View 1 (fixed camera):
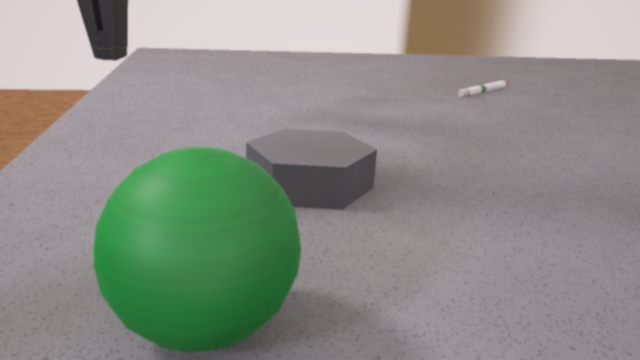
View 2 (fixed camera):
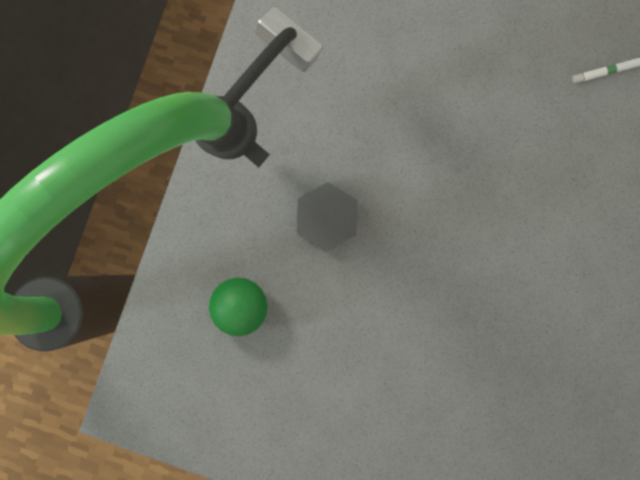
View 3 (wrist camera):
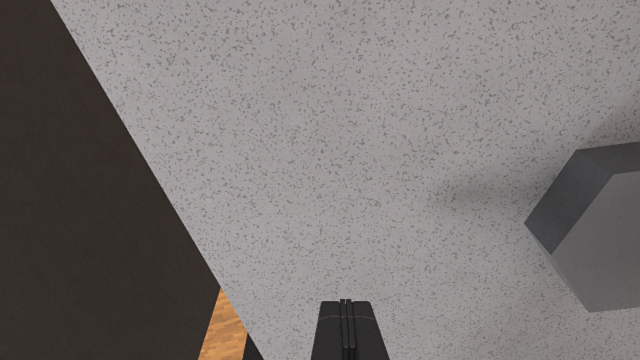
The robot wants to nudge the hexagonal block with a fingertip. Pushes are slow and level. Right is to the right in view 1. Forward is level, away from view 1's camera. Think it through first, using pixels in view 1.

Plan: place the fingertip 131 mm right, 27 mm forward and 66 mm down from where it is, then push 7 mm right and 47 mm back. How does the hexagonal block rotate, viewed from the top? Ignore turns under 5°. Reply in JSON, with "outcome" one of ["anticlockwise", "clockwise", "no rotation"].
Center of mass: [310, 165]
Path: [313, 151] to [323, 175]
Looking along the push, its line passes 9 mm left of the center of mass.
Pushing on the left turns it clockwise.
Answer: {"outcome": "clockwise"}
